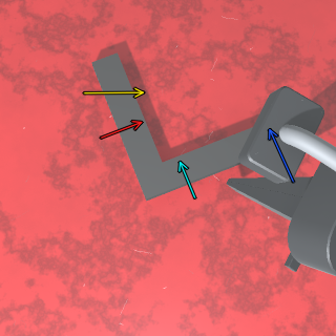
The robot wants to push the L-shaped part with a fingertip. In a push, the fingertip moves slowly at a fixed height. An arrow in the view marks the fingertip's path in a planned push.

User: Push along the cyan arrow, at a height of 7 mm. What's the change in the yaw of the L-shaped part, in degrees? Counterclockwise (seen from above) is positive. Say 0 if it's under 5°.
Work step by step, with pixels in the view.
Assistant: The push goes from (195, 198) to (180, 162).
In the view, it goes mostly up.
The center of mass is at (169, 138).
The push's line passes through the center of mass.
Pushing up, through the center of mass, slides it with almost no turn.
Answer: 0
